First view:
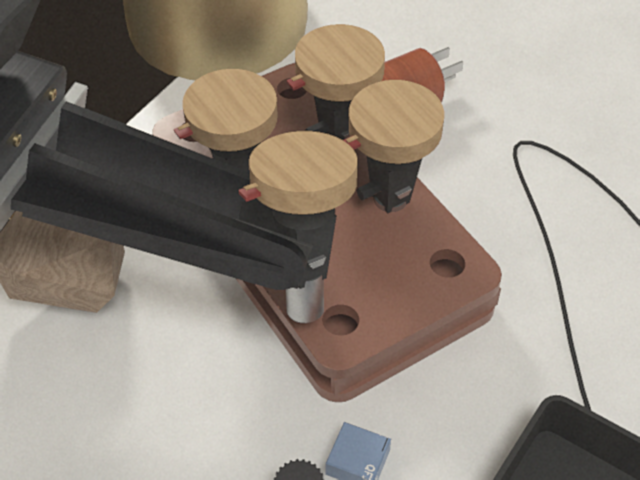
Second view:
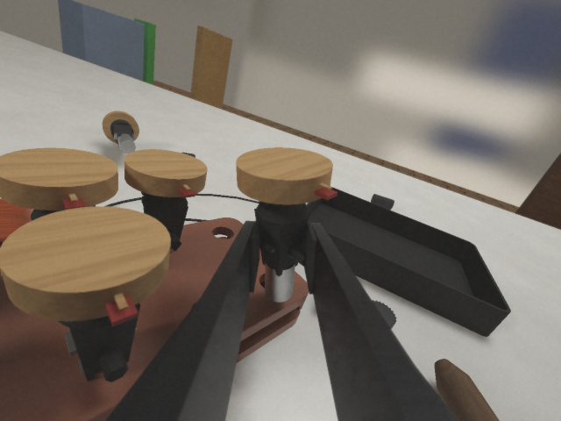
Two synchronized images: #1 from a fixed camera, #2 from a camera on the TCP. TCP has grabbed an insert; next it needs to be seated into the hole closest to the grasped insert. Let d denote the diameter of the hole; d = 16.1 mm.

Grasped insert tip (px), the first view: [305, 310]
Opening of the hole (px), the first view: [340, 319]
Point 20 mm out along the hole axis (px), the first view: [341, 292]
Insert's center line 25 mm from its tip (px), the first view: [304, 265]
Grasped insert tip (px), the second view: [278, 291]
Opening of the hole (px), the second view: [271, 281]
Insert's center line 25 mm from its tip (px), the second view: [280, 256]
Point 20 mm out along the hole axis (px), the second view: [279, 256]
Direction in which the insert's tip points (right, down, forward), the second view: [-0.03, 0.87, 0.49]
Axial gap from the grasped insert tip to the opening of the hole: 7.1 mm
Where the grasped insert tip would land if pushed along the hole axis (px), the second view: [275, 300]
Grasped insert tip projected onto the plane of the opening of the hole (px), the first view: [305, 320]

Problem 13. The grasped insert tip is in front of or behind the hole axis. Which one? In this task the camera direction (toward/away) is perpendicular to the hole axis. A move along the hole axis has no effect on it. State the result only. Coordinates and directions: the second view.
In front

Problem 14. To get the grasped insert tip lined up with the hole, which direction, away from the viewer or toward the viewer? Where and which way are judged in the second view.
Away

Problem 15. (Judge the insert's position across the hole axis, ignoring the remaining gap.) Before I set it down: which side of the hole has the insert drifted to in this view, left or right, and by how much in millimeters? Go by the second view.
Right, 5.9 millimeters

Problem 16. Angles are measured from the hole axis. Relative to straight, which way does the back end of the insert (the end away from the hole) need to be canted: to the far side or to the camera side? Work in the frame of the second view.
Far side

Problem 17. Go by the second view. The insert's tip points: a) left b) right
b

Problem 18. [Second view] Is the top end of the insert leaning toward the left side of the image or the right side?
Left side
